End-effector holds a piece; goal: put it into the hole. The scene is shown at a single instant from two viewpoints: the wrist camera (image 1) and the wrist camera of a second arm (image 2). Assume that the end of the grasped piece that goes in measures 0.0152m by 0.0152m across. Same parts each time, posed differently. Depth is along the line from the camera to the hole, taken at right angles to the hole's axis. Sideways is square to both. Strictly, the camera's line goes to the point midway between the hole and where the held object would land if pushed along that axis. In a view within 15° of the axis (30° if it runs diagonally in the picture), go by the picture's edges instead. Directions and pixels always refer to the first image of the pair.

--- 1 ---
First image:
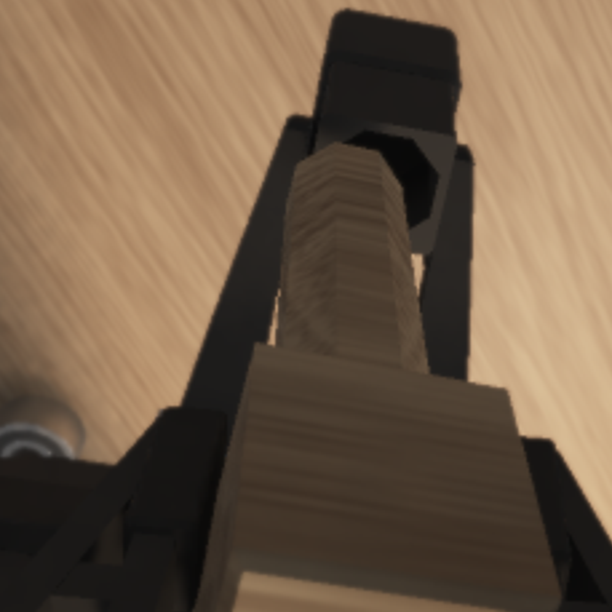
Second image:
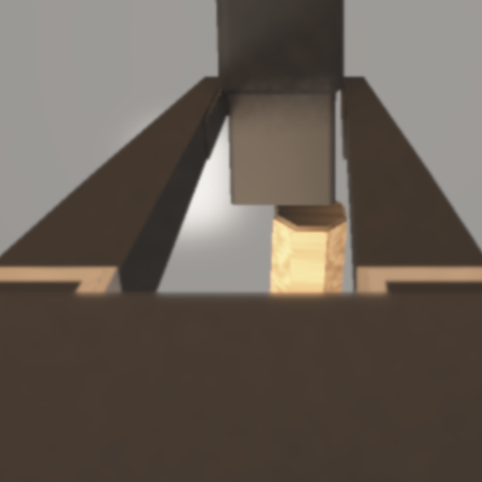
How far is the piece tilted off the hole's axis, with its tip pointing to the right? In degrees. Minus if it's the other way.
-4

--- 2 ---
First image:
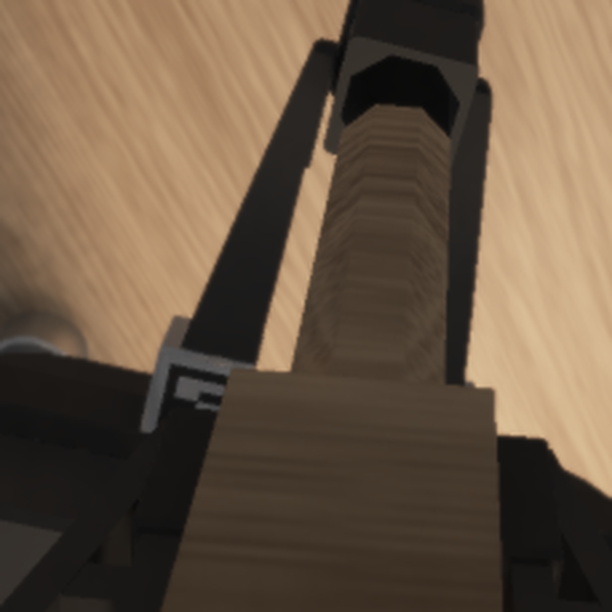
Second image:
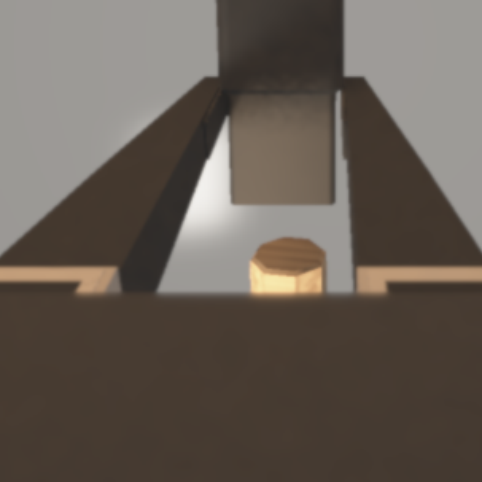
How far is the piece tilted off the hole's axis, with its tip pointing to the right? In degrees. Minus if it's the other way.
0

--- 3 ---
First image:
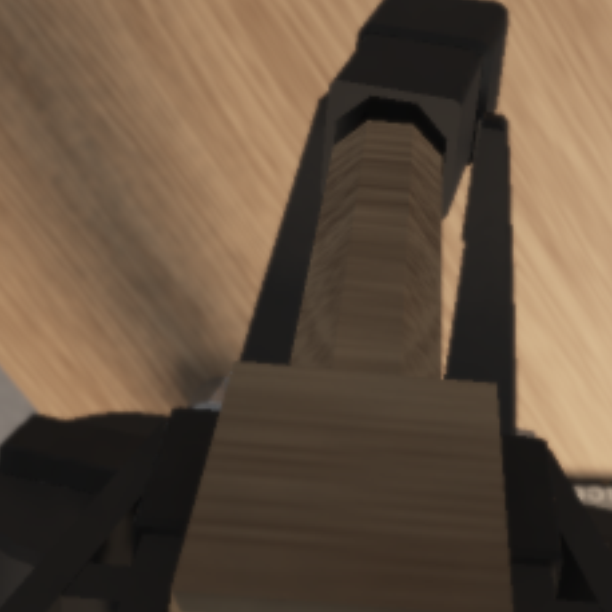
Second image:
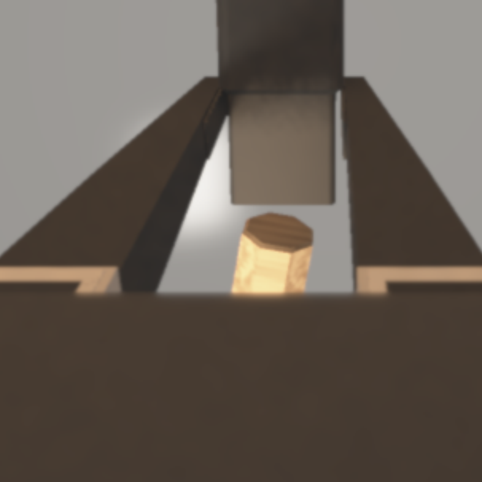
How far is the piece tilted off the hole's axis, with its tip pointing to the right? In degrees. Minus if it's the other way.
-10

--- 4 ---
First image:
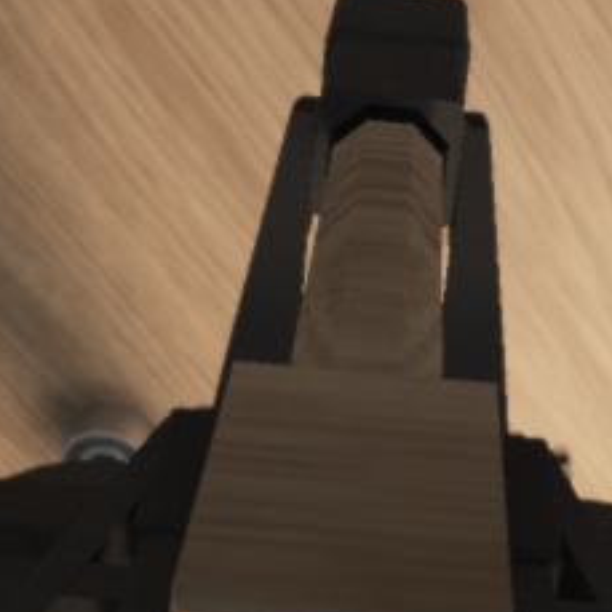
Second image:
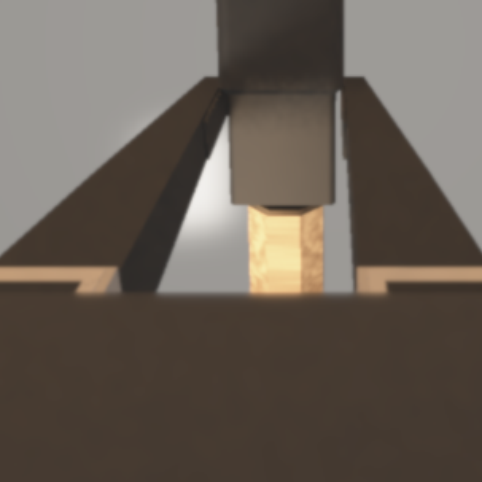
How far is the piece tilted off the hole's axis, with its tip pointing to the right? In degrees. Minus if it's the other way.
0

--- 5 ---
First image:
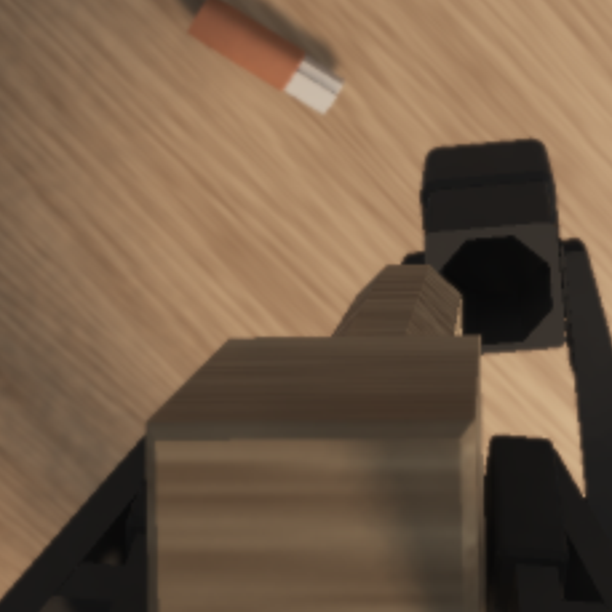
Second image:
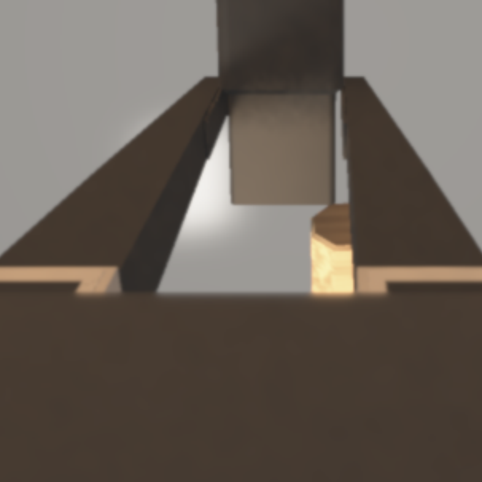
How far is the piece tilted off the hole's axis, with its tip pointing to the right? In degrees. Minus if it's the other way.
2

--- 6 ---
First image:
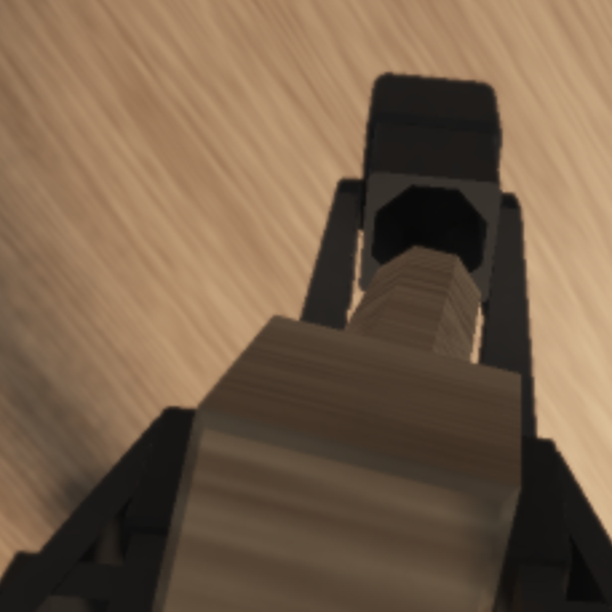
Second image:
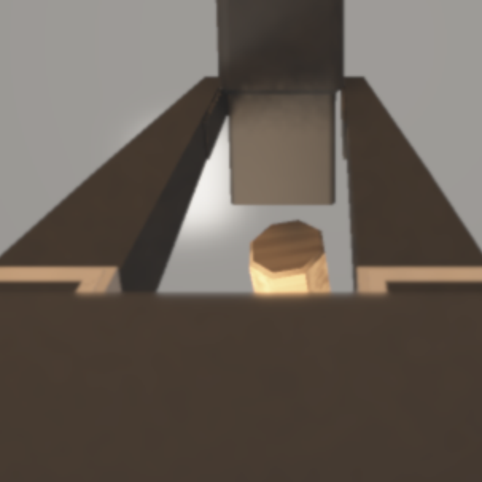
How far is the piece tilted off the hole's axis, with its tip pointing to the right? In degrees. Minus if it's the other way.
4
